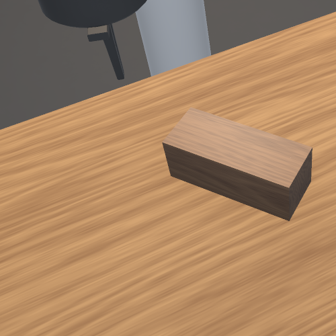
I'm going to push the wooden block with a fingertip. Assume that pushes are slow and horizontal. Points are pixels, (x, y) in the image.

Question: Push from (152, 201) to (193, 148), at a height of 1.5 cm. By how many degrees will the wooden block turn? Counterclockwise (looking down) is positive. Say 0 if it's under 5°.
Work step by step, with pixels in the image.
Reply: In the image, it goes mostly up.
The center of mass is at (238, 162). Projected to the push's height, it's at (239, 167).
The push's line passes left of the center of mass.
Pushing up, left of the center of mass, turns it clockwise.
Answer: -23
